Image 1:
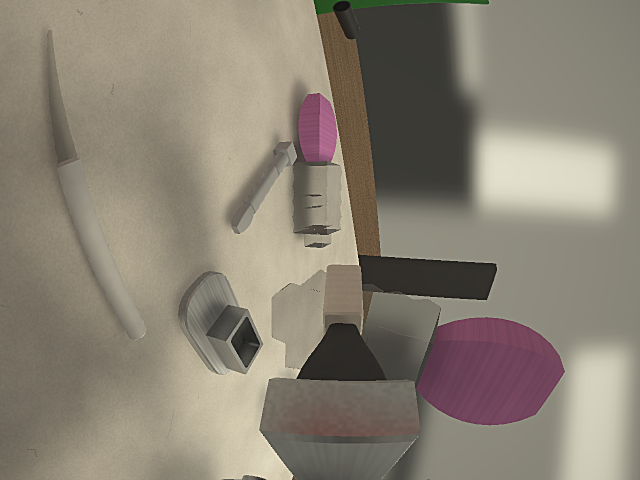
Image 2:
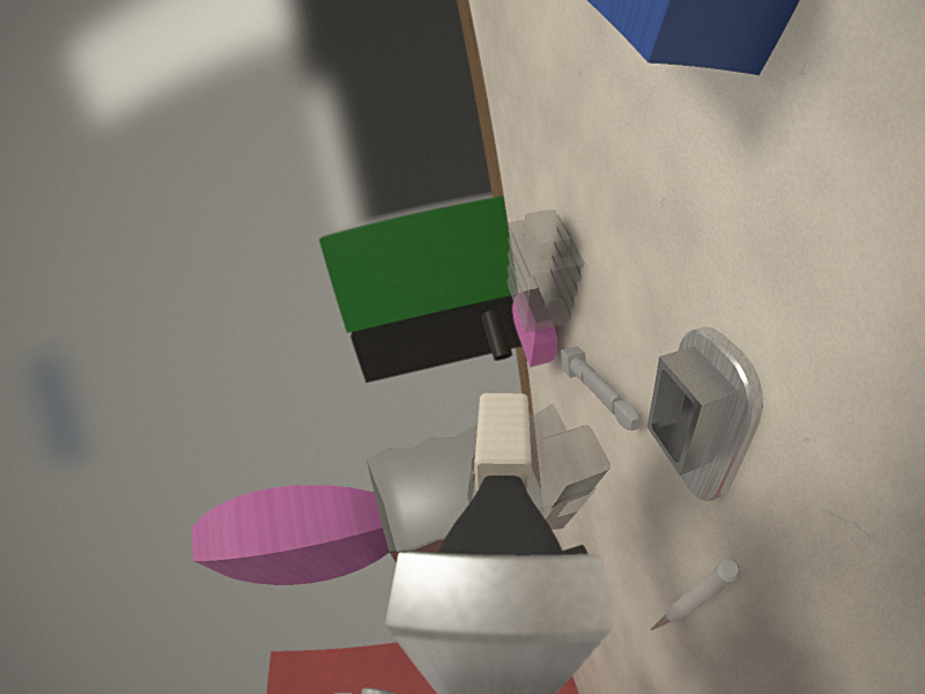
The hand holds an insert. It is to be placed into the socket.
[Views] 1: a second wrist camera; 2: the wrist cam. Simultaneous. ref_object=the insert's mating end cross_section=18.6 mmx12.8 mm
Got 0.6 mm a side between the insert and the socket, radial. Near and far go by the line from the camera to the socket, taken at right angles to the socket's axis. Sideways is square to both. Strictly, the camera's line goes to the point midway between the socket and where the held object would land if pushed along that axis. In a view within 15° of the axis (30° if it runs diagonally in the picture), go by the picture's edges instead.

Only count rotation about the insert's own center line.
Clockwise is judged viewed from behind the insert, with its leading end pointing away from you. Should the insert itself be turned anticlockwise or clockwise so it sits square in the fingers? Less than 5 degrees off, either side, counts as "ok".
anticlockwise
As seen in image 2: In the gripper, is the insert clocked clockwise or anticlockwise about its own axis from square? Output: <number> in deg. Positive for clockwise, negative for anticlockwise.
+16
